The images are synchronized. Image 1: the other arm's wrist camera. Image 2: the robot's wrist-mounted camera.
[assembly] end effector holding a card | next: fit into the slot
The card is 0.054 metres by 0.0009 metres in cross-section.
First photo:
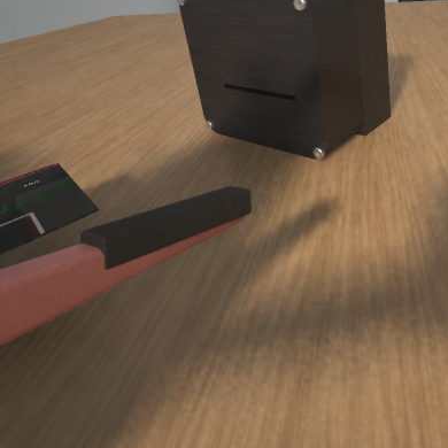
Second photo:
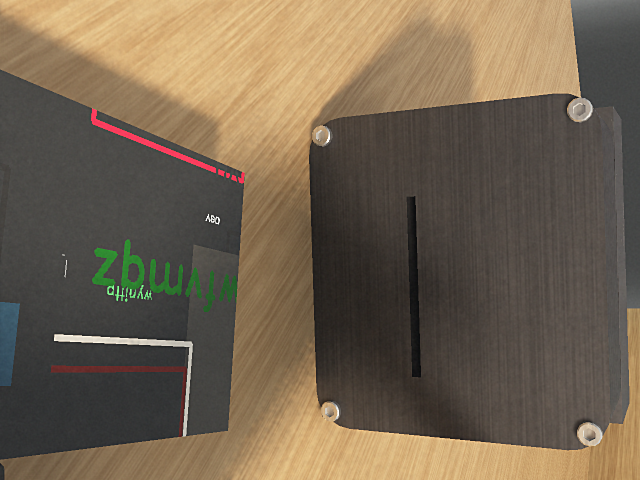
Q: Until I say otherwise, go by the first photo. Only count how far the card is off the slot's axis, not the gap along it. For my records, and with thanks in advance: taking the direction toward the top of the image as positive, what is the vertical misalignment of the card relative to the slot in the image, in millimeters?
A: -6.6 mm

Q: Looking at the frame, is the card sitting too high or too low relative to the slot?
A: Too low

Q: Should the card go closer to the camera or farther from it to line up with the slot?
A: Closer

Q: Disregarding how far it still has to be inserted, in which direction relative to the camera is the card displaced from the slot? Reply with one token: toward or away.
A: away

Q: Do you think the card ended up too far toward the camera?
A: No

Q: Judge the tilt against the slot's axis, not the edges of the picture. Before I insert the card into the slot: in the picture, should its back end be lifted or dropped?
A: Dropped

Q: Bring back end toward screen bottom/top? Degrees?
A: Toward screen bottom, 3°

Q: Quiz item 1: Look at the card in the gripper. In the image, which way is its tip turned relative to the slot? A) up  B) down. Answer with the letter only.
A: B

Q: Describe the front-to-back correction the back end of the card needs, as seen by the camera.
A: Leaning toward the camera

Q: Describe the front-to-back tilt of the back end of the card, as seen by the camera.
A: Leaning away from the camera
